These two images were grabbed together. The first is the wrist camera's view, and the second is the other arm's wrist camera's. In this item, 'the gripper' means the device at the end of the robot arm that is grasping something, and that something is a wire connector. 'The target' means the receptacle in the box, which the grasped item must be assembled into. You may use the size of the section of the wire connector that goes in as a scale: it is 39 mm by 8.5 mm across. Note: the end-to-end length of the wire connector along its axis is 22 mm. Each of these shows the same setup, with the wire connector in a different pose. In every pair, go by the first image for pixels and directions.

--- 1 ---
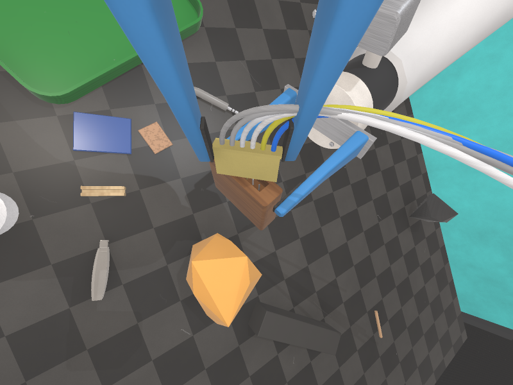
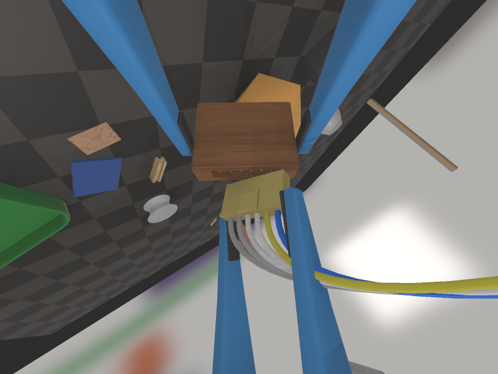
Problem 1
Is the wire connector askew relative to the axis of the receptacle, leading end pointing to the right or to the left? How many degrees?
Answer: 0°
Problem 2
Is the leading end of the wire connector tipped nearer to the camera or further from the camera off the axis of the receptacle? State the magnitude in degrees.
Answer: nearer, 11°
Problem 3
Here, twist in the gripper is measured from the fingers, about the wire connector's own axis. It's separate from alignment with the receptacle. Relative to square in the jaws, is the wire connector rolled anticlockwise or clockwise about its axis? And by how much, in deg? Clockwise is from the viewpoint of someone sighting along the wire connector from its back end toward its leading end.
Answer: clockwise, 12°
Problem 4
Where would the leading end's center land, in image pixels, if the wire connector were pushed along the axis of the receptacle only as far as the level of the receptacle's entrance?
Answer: [247, 176]

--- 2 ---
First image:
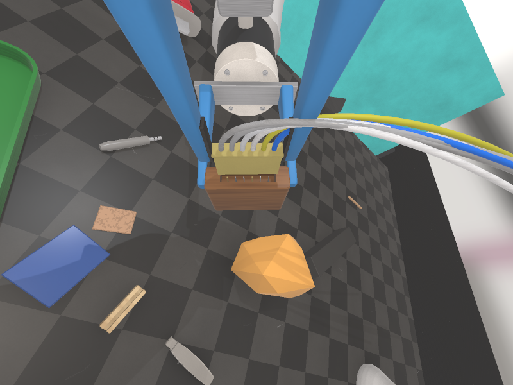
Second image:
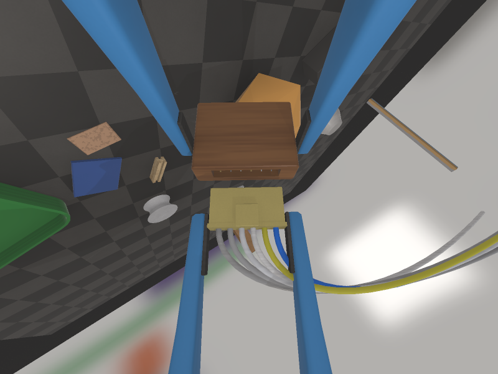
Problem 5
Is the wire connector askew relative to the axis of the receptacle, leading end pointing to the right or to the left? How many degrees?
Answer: 0°
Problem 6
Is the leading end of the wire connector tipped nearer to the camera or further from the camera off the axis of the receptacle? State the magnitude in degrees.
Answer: 0°
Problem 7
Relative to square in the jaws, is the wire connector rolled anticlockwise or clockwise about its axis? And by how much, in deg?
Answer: 0°
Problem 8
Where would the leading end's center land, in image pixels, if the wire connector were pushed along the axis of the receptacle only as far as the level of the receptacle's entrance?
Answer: [248, 176]

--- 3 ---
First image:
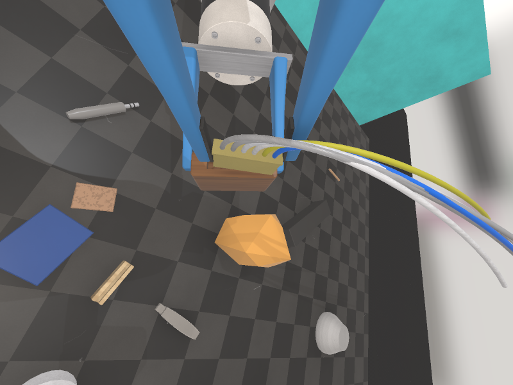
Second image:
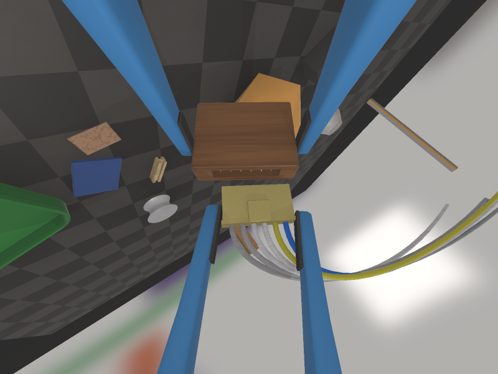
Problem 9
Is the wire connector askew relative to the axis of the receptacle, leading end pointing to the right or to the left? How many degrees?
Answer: left, 4°
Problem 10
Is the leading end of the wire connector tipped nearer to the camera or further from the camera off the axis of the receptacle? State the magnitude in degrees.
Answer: nearer, 2°
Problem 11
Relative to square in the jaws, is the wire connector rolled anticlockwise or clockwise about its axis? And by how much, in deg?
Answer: clockwise, 6°
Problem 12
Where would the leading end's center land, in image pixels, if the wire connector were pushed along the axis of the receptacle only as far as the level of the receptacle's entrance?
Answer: [242, 168]

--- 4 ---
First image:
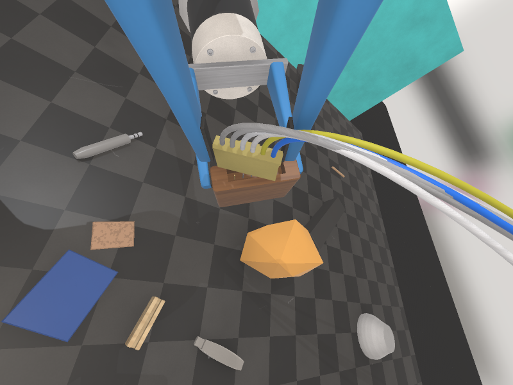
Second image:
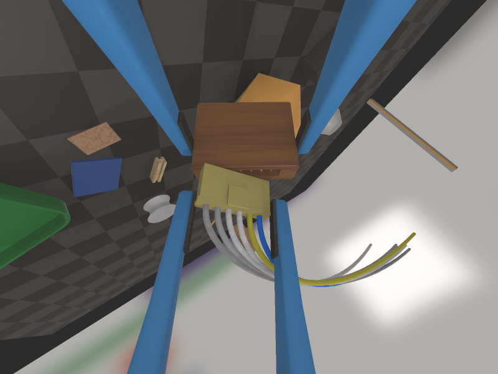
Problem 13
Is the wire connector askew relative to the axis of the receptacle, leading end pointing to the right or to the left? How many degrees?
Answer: right, 5°
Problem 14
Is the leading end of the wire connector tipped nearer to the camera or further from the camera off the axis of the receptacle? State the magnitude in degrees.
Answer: nearer, 6°
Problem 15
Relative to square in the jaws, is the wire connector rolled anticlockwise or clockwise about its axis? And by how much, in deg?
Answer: clockwise, 16°
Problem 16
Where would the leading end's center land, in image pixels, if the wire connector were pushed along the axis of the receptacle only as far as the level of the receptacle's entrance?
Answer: [247, 170]

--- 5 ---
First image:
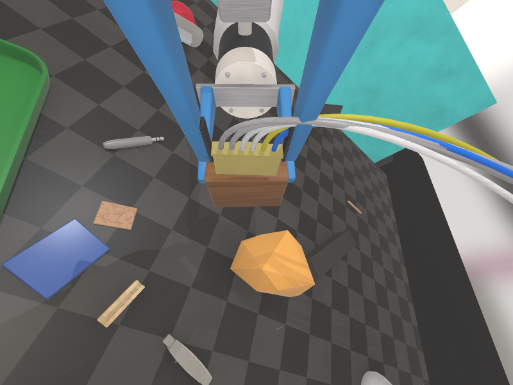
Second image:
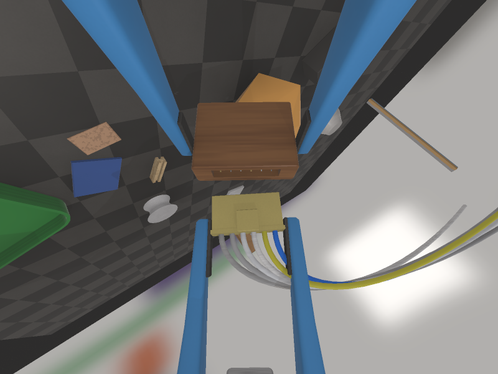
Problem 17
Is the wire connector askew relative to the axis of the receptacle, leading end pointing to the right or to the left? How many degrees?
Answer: left, 3°
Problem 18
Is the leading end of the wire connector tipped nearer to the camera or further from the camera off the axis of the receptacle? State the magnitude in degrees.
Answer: 0°
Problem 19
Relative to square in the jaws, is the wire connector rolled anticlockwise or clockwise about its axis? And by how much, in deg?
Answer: clockwise, 1°
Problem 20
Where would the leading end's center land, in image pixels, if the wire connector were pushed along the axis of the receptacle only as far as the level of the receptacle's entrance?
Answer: [246, 178]
